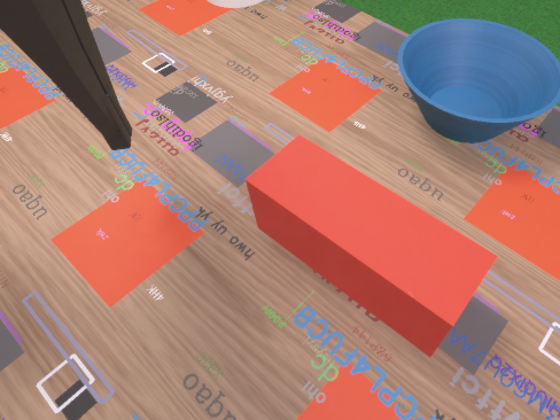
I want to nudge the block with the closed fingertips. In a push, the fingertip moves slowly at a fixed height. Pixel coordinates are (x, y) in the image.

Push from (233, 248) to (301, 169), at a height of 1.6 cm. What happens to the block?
It slides, and turns clockwise by about 30° (seen from above).
